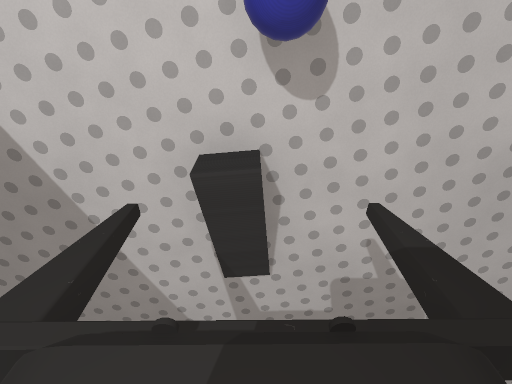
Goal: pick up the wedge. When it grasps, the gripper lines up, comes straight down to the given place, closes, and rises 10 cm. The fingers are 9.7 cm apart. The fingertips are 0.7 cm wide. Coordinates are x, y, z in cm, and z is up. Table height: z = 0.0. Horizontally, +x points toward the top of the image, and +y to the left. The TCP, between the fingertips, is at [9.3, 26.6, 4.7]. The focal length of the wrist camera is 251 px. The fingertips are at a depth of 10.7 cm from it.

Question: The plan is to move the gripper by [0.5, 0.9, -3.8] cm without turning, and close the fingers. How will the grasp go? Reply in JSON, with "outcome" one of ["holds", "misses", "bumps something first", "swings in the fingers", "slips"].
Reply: {"outcome": "holds"}

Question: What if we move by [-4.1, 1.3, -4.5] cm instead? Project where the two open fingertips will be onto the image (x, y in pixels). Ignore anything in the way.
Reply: [161, 222] and [308, 221]

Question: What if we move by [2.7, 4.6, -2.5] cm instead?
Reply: [44, 129] and [258, 129]

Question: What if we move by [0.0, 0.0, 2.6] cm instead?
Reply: [108, 252] and [395, 250]
